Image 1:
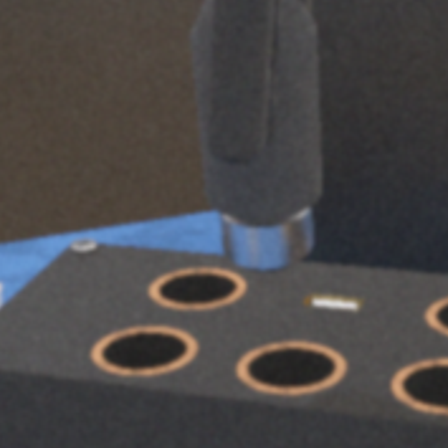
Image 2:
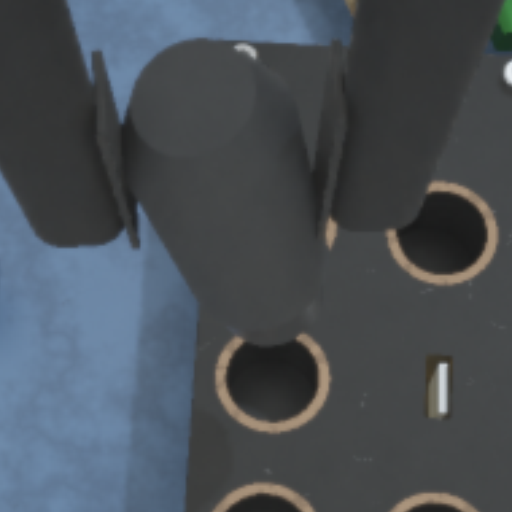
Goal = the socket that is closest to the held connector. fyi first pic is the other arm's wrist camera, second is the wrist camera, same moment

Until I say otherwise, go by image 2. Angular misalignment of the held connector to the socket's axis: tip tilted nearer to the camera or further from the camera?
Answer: Further

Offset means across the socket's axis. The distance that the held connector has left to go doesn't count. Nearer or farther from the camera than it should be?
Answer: farther

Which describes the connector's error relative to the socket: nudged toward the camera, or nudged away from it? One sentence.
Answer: It's nudged away from the camera.
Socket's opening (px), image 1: (291, 367)
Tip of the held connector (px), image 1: (268, 254)
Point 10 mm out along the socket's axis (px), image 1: (289, 321)
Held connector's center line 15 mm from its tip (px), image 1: (263, 186)
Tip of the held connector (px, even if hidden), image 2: (273, 301)
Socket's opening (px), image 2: (272, 377)
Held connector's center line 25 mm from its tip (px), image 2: (242, 224)
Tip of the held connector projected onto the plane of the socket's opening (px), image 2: (271, 358)
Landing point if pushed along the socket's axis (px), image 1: (272, 366)
